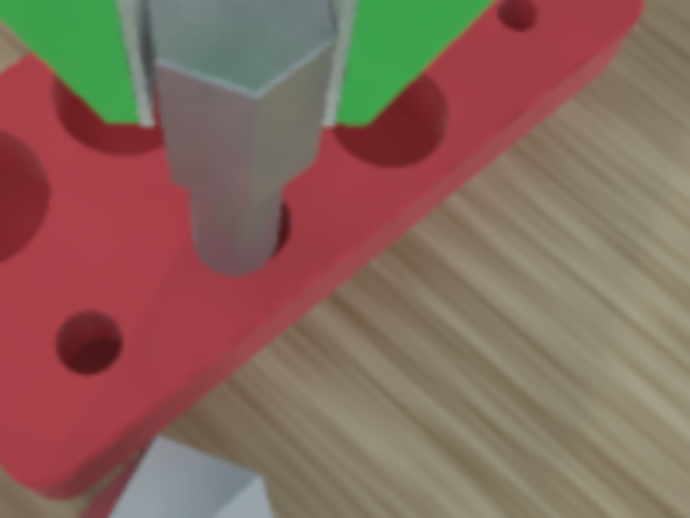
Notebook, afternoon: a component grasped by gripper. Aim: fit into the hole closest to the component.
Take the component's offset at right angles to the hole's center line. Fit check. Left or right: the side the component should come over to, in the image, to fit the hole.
Right
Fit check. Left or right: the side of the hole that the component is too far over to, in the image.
Left
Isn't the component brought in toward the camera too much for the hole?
Yes
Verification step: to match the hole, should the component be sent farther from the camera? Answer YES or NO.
YES
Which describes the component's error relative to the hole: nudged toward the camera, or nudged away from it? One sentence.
It's nudged toward the camera.
